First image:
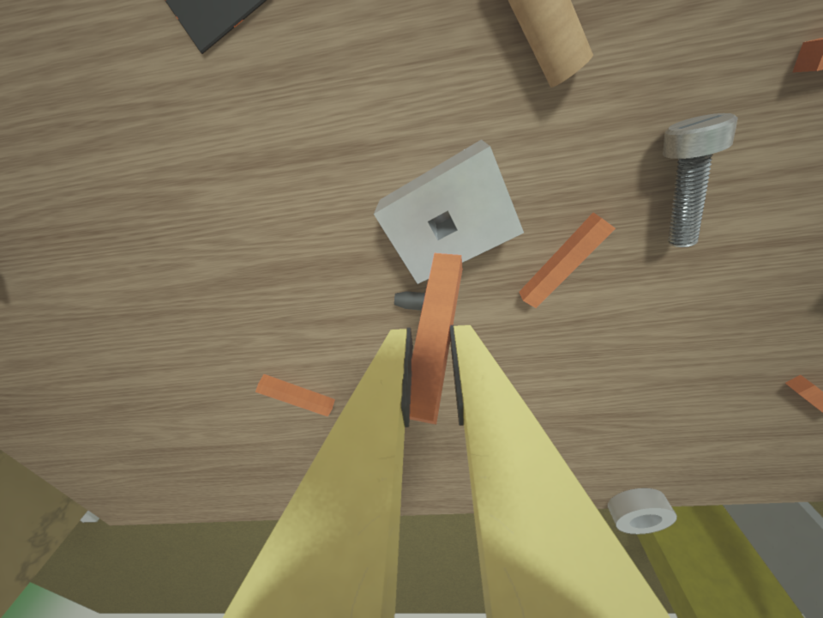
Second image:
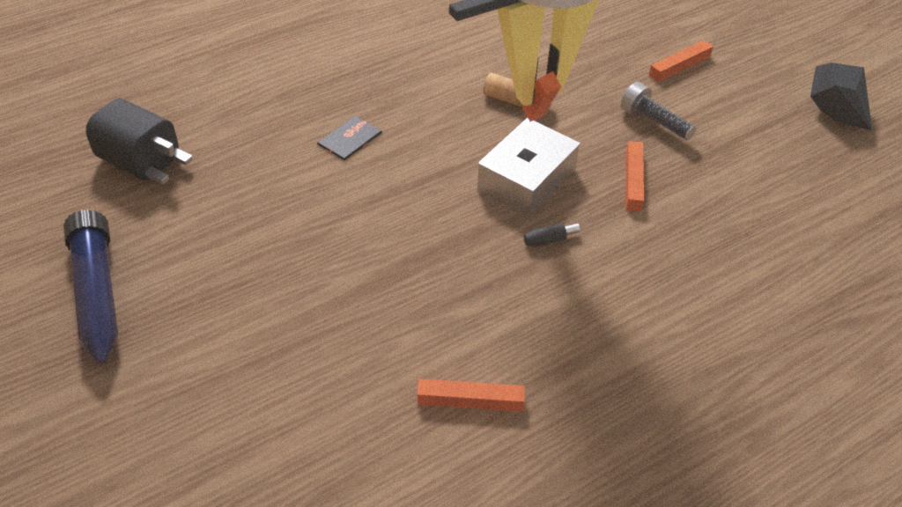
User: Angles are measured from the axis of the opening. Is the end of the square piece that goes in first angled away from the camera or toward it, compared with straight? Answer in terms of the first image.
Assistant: toward

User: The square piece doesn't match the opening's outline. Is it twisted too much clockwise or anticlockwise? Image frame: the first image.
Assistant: clockwise

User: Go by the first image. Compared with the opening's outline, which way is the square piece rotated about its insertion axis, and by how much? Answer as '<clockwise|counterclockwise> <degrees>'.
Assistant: clockwise 24

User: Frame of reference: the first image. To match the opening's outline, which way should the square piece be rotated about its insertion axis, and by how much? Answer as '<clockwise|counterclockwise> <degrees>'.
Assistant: counterclockwise 24

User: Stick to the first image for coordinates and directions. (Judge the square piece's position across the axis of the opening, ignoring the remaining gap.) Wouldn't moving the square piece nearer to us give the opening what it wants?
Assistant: Yes

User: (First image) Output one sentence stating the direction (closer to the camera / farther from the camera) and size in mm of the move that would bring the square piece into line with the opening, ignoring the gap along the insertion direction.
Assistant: Move it 1 mm closer to the camera.

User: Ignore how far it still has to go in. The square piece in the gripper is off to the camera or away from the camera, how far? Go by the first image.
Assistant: Away from the camera, 1 mm.

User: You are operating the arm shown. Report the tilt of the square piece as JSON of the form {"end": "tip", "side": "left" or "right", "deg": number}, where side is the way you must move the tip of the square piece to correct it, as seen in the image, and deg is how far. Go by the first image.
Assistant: {"end": "tip", "side": "left", "deg": 16}
